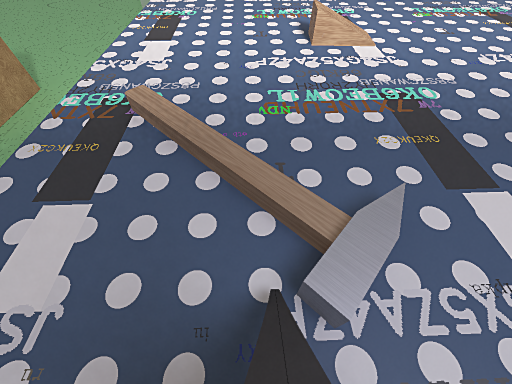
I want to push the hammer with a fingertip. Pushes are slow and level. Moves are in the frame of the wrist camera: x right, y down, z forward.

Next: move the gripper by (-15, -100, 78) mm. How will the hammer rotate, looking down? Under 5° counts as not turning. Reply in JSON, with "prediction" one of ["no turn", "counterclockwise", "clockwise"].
{"prediction": "clockwise"}

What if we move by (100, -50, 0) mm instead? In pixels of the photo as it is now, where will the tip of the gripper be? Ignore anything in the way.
(451, 205)

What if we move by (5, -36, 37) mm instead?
(276, 221)
